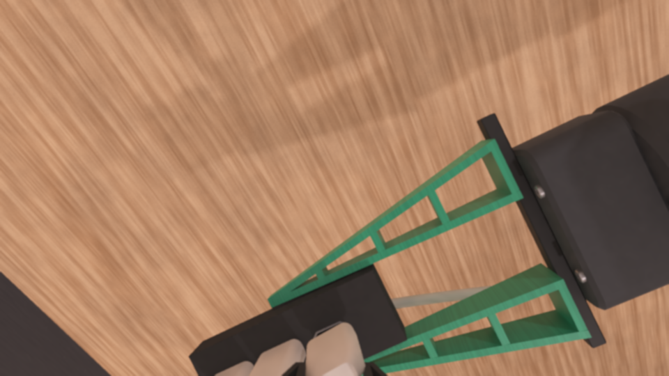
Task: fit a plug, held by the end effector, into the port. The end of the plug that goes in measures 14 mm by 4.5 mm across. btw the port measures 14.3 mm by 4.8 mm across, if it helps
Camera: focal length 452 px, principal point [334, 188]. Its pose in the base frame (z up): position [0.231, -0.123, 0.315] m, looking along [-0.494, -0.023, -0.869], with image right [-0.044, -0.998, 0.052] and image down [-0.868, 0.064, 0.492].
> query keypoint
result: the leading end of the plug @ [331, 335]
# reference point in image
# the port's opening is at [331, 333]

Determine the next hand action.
Tilt the plug's back end 6° left and 6° farther from the camera, pivoting on its tip. Twist it 2° clockwise, as seen from its back end. Then guide it straight in.
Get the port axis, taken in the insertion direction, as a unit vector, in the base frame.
[-0.45, -0.10, -0.89]
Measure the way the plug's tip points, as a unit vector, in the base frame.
[-0.51, 0.02, -0.86]
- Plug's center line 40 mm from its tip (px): [335, 375]
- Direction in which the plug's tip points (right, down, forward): [-0.04, 0.02, 1.00]
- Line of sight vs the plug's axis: 17°
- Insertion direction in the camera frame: [0.08, -0.06, 1.00]
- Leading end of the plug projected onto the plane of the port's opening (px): [331, 334]
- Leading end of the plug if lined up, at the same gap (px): [331, 334]
